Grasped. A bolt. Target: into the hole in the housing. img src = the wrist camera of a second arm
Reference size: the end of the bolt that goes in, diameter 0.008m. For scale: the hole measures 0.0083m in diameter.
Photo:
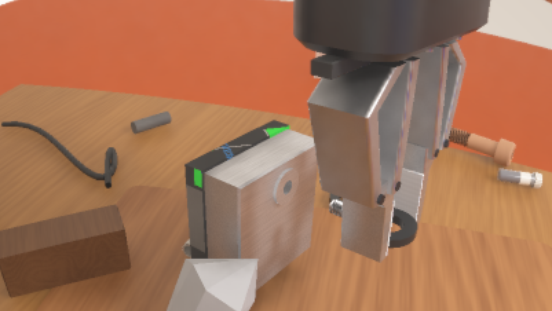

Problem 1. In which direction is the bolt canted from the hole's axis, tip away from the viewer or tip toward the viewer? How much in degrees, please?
2 degrees away

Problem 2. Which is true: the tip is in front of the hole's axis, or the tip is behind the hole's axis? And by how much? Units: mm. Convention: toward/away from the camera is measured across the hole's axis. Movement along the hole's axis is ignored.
0.0 mm

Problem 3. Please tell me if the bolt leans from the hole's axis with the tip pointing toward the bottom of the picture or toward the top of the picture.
down

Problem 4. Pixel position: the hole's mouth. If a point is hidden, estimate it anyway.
(287, 187)

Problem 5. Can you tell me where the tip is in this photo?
(332, 206)

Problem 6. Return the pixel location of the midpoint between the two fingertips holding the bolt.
(382, 233)

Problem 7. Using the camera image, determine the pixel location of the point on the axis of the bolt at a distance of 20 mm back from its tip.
(365, 218)

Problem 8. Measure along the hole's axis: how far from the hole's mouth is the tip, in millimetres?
29.5 mm

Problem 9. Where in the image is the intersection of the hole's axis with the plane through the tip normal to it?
(332, 206)

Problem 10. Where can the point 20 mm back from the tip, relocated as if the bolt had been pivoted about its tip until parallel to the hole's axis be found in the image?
(365, 220)

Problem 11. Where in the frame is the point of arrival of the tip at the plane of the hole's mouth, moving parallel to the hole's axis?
(287, 187)
